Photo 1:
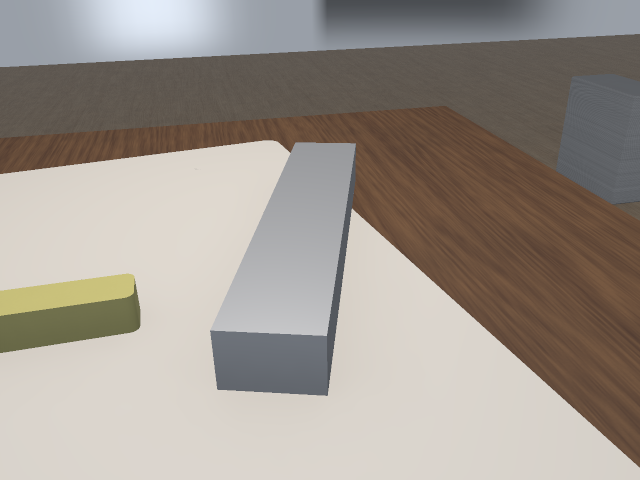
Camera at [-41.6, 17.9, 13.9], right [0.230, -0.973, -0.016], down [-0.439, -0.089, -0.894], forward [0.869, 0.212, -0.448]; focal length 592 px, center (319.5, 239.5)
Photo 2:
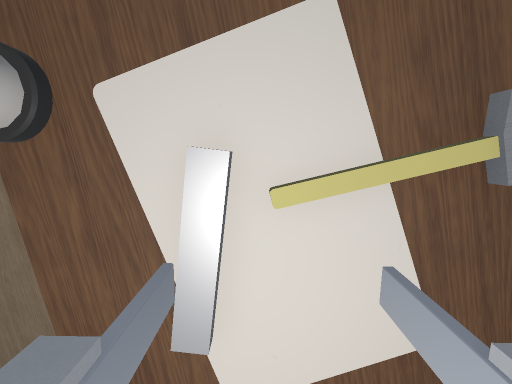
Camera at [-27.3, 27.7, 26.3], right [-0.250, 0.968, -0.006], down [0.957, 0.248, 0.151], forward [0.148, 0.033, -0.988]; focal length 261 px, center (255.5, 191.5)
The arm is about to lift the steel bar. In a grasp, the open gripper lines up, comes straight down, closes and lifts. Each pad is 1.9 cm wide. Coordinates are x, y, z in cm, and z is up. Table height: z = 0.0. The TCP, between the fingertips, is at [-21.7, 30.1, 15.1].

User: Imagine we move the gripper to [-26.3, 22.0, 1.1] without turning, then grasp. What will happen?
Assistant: It swings in the fingers, since they grip too far from its center of mass.

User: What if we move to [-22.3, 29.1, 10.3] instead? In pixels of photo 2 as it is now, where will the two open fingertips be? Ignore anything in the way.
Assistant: [183, 233] and [332, 235]

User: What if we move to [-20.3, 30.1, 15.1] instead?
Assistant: [168, 310] and [370, 313]

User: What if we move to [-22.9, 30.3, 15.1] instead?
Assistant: [184, 260] and [393, 263]

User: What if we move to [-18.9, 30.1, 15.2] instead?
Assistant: [161, 338] and [362, 341]

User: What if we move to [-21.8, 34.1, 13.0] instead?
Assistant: [257, 279] and [432, 282]

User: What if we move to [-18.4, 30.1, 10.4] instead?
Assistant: [186, 293] and [331, 295]
